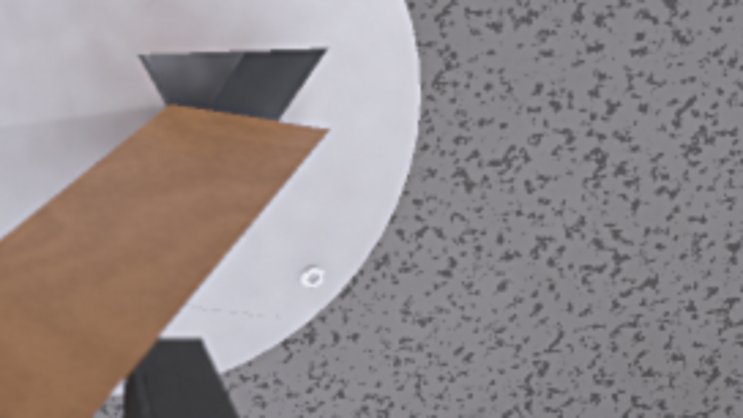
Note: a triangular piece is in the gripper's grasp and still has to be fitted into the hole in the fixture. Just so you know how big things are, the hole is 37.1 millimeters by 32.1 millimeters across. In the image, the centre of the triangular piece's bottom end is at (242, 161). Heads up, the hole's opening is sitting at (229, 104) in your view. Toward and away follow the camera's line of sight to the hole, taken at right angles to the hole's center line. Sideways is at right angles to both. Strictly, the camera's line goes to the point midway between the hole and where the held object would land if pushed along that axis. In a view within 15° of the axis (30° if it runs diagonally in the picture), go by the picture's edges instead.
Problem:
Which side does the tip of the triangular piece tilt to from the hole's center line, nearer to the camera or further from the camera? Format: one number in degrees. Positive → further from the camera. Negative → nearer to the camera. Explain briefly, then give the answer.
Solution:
Tip at (242, 161)
50 mm back along its center line: (153, 255)
If it were straight, that would be at (304, 273)
The difference has a component of 72.9 px nearer to the camera
At about 5.45 px/mm, that's 72.9 / 5.45 = 13.4 mm
Its rear end leans asin(13.4 / 50) = 16° that way, so its tip points further from the camera
Answer: 16
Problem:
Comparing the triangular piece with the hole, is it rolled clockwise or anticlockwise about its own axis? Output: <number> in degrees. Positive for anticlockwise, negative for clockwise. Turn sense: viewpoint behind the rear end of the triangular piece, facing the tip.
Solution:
-2
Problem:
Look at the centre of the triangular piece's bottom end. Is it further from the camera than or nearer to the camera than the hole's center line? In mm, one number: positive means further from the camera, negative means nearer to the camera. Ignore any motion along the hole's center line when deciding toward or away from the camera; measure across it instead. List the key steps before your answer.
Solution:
Tip at (242, 161), hole at (229, 104)
Gap along the axis ≈ 7.7 mm
Pushed straight in, it lands at (235, 148)
Its miss has a component of 40.5 px further from the camera
Scale that way ≈ 4.62 px/mm
Offset = 40.5 / 4.62 = 8.8 mm
Answer: 8.8
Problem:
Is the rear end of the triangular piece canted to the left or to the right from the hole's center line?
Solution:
left
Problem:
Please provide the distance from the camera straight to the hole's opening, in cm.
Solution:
24.8 cm
